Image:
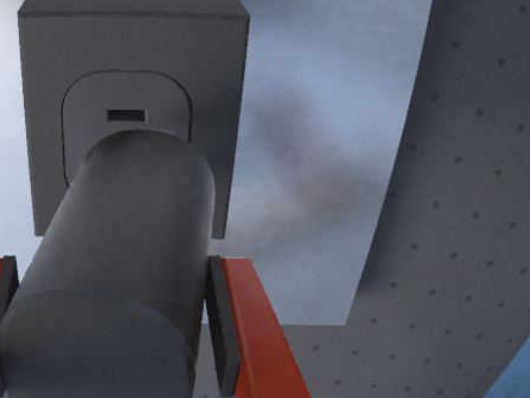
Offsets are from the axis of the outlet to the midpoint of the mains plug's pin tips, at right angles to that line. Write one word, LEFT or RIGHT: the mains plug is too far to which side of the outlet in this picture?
RIGHT
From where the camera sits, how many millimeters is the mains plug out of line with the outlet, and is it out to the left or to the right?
6.0 mm, to the right
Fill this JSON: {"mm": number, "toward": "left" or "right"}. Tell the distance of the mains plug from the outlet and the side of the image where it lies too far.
{"mm": 6.0, "toward": "right"}
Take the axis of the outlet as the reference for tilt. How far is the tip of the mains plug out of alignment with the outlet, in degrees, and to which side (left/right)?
9 degrees, right
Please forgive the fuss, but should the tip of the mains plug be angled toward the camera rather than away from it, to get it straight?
Yes
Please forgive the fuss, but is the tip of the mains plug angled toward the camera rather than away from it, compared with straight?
No
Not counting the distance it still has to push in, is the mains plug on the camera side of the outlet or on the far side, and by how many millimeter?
On the far side, 1.4 mm.
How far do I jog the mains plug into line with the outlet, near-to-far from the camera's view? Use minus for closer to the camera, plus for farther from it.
-1.4 mm
